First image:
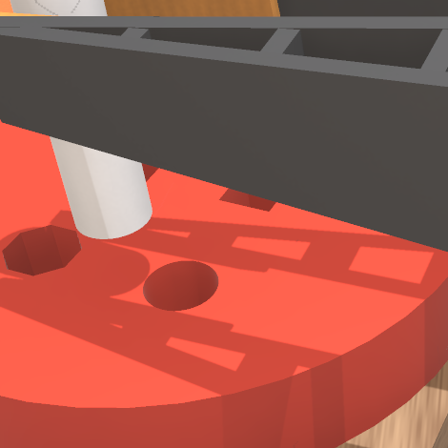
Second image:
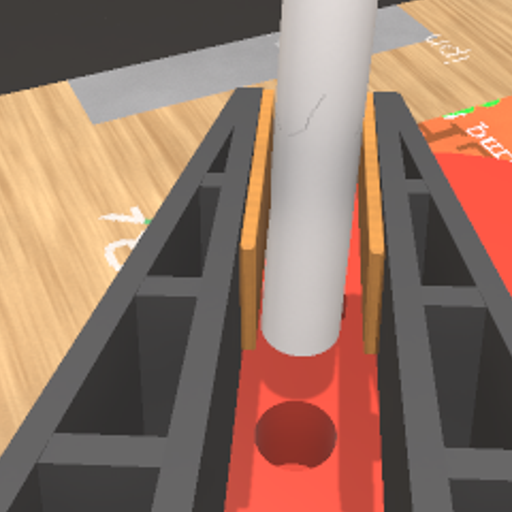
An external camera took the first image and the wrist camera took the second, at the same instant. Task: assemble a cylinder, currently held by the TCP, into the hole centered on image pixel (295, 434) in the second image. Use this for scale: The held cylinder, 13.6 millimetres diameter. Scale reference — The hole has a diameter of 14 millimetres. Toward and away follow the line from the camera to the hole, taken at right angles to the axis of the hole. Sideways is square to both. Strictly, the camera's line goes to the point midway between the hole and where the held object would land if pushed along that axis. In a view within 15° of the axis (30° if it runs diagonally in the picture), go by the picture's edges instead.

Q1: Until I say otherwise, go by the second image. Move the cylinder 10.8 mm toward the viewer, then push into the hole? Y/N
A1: Yes. It's already straight, so go ahead.
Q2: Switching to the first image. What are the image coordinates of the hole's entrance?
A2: (180, 285)
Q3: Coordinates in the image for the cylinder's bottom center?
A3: (113, 216)
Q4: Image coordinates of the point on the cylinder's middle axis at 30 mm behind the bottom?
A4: (75, 68)
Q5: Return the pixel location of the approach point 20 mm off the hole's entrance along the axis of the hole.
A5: (163, 200)
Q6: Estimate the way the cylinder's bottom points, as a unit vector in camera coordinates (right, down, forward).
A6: [0.01, 0.78, 0.63]
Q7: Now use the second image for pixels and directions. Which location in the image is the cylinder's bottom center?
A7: (300, 326)
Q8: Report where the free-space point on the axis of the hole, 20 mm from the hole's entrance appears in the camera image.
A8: (299, 351)
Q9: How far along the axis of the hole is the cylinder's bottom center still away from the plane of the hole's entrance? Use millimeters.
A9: 14.2 mm
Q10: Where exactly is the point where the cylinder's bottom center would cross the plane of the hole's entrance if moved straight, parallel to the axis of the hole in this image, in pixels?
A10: (297, 383)
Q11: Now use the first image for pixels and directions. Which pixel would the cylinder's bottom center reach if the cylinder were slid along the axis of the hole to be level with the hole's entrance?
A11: (128, 274)
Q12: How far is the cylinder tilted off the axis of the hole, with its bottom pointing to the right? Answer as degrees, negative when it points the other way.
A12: 0
